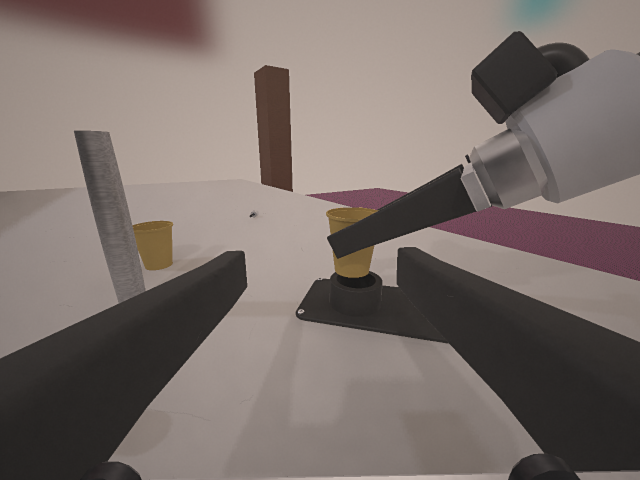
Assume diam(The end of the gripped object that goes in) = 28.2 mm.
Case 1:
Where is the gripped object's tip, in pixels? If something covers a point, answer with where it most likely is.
[351, 270]
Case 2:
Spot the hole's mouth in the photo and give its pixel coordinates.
[356, 278]
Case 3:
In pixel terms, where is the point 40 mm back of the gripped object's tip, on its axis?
[353, 223]
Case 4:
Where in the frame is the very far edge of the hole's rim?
[356, 270]
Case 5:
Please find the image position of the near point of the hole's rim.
[355, 288]
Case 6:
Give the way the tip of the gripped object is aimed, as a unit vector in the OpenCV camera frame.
[0.00, 0.95, 0.31]
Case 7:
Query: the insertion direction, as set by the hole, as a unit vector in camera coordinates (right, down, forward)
[0.00, 0.95, 0.31]
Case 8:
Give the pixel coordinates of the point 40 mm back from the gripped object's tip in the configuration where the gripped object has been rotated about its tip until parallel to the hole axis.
[353, 223]
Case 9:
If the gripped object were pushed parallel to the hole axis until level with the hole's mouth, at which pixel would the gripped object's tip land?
[351, 278]
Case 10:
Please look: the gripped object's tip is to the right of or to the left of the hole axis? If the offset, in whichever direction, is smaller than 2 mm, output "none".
Left
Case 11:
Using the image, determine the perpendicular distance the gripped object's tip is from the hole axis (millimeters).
4 mm
